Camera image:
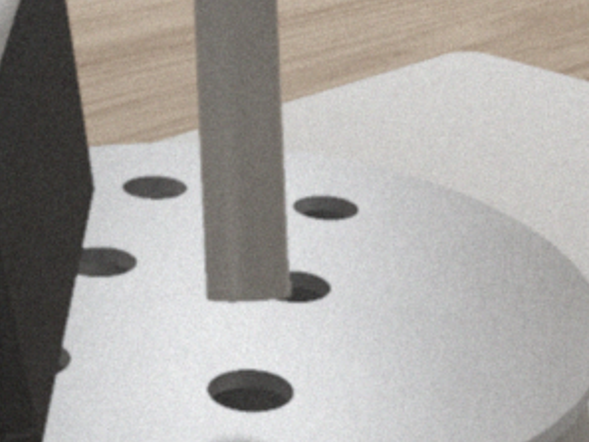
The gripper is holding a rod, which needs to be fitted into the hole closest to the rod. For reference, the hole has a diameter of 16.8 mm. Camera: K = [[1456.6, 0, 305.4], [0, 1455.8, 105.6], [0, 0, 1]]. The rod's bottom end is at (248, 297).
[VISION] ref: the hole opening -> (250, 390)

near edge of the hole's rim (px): (249, 413)
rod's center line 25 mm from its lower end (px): (242, 161)
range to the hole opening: 28.1 cm
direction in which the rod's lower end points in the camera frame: [0.04, 1.00, -0.01]

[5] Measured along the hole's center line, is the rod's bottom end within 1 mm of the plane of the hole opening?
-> no
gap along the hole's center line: 19 mm
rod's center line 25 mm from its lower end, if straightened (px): (254, 170)
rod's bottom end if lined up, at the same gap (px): (255, 297)
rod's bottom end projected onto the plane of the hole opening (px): (243, 390)

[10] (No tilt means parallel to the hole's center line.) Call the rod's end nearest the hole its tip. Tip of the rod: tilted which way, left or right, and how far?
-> 6° to the right

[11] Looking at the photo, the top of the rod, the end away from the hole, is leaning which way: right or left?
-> left

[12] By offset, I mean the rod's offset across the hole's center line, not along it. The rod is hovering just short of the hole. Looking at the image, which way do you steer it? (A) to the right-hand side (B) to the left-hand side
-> A

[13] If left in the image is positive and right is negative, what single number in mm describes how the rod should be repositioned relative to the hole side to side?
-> -1 mm

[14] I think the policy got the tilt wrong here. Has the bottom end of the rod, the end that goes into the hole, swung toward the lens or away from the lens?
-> toward
